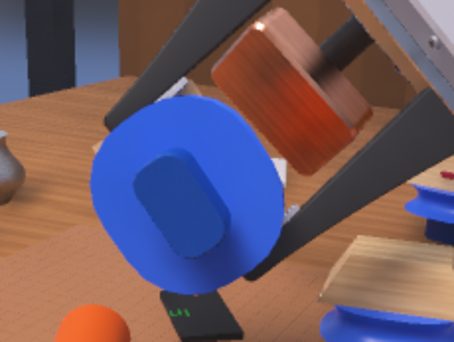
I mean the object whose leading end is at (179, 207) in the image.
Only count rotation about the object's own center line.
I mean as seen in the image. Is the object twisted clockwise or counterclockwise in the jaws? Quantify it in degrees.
clockwise, 9 deg

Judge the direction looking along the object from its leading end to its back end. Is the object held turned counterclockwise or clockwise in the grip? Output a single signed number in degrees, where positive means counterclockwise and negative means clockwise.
-9

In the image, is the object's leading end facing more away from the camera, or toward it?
toward

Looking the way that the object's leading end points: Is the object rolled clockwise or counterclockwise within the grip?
counterclockwise

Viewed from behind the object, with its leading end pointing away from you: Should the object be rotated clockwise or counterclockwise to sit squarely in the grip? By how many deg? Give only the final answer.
clockwise, 9 deg
